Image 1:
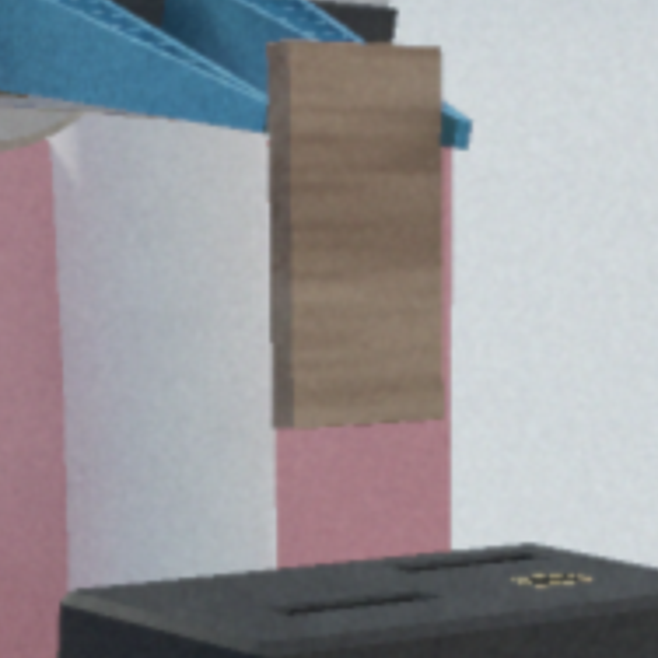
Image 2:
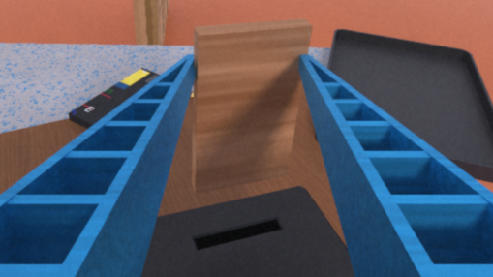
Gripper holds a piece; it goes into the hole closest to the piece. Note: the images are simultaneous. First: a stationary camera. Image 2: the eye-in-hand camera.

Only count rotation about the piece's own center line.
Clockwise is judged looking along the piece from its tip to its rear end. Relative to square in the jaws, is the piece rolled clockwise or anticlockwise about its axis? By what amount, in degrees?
clockwise, 19°
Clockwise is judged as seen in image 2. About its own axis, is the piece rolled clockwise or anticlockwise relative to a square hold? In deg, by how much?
anticlockwise, 19°
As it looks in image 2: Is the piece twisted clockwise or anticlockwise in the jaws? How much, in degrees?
anticlockwise, 19°
